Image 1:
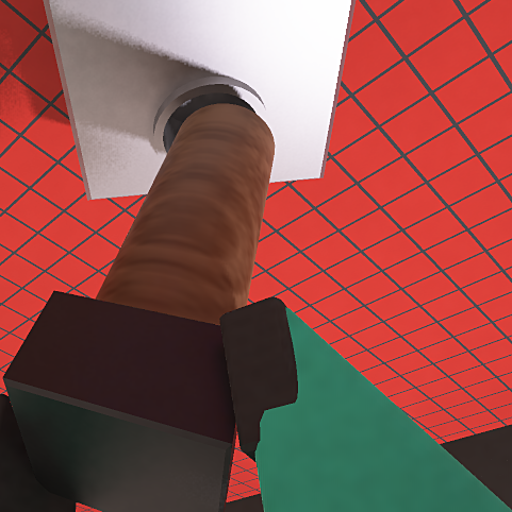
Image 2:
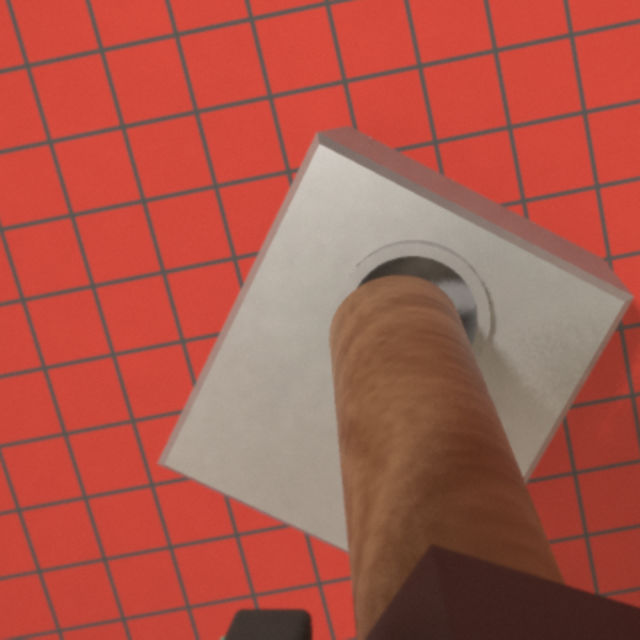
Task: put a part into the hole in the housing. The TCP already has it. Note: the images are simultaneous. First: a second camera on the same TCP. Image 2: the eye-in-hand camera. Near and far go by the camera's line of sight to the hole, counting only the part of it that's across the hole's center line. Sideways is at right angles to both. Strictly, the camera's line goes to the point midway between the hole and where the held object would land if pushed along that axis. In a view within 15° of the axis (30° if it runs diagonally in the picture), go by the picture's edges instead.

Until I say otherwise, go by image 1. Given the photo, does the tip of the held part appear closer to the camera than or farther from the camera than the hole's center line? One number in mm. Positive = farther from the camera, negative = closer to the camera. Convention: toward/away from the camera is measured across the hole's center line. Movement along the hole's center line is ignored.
-1.0
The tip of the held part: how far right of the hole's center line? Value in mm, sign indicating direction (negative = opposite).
2.2
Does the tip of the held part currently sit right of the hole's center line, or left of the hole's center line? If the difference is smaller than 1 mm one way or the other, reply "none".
right
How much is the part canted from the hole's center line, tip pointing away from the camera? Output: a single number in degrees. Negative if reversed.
10
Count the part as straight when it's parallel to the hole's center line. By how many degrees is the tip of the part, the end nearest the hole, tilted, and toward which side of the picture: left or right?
16° to the right
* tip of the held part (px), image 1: (223, 148)
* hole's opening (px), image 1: (210, 135)
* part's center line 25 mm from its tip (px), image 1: (202, 211)
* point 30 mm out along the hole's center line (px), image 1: (229, 219)
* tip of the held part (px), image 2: (395, 334)
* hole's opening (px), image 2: (413, 319)
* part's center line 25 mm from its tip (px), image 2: (417, 425)
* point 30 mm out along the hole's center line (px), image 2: (397, 378)
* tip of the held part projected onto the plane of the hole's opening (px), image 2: (399, 321)
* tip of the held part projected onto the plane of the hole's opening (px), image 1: (219, 129)
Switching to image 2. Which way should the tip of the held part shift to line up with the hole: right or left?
right
